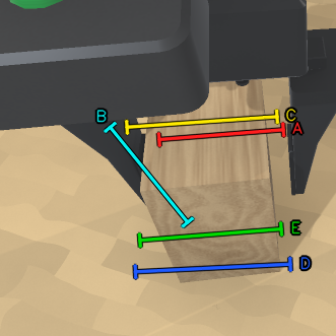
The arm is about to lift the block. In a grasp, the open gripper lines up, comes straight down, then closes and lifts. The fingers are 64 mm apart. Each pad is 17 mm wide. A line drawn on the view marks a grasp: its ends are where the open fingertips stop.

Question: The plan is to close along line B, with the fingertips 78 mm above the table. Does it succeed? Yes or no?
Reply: No
